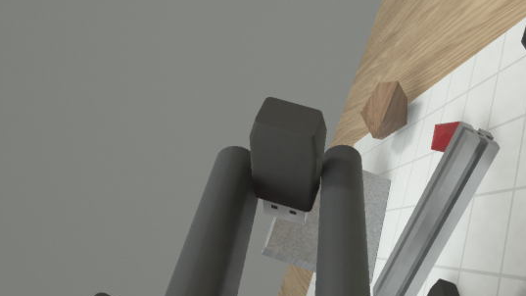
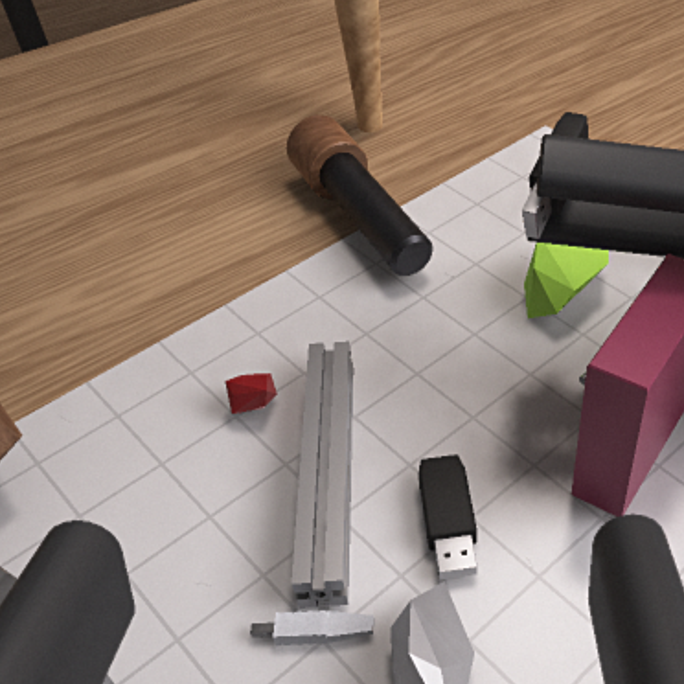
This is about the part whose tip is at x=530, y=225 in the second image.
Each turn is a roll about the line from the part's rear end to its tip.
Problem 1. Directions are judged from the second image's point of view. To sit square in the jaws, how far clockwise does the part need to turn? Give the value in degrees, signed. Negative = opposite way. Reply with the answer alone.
+15.4
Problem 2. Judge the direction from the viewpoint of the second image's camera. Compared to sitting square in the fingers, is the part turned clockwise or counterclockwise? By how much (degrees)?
counterclockwise, 15.4°
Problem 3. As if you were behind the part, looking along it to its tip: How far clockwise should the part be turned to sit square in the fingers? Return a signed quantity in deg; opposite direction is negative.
-15.4
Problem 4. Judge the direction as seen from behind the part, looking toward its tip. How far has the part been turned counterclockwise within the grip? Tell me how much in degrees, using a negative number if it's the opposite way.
-15.4
